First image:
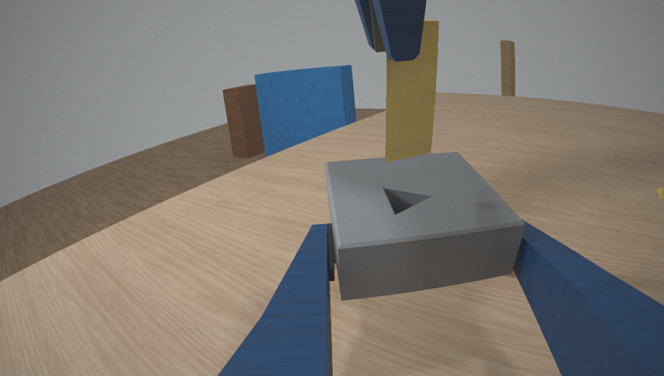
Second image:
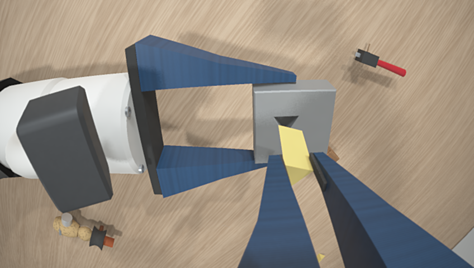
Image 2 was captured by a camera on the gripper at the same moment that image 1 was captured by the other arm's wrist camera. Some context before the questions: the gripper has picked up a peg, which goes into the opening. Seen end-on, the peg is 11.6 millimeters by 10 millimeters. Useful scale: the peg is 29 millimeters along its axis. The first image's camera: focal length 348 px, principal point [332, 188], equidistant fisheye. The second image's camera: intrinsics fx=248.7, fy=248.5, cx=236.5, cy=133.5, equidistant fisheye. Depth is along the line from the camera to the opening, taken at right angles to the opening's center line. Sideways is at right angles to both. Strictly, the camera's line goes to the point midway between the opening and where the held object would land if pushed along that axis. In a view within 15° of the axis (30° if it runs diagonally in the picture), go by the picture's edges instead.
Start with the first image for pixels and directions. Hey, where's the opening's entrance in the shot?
[404, 197]
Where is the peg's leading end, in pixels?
[401, 151]
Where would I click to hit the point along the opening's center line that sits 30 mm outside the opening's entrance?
[407, 74]
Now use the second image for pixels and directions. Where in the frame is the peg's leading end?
[288, 134]
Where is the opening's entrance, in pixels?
[286, 123]
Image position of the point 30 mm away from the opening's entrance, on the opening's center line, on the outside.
[299, 158]
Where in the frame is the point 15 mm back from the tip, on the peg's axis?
[291, 152]
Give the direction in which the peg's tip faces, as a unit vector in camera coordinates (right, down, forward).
[0.07, -0.52, 0.85]
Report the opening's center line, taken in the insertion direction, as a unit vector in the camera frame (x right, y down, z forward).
[-0.01, -0.52, 0.86]
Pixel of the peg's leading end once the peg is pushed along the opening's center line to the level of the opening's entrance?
[283, 120]
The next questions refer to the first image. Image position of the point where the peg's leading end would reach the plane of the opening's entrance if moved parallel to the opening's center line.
[399, 201]
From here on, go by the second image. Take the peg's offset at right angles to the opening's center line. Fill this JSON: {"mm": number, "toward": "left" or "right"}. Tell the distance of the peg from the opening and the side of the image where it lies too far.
{"mm": 1.0, "toward": "left"}
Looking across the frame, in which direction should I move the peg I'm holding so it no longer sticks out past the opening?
To the right.
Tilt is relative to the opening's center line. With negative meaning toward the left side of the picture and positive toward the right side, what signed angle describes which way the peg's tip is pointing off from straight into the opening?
+4°
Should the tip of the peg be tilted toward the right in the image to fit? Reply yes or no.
no
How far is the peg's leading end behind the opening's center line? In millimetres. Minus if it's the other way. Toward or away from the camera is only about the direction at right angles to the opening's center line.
-2.1
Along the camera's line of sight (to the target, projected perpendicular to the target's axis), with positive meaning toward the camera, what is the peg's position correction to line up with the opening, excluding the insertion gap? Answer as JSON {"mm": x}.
{"mm": -2.1}
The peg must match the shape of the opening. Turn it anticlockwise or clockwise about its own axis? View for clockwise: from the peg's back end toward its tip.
Anticlockwise
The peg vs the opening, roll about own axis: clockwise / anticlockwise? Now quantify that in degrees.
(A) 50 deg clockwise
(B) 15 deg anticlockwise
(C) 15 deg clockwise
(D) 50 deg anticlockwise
C
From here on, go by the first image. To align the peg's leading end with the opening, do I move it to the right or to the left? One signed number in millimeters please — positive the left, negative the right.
-1.1
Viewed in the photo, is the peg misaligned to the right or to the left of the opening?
Left
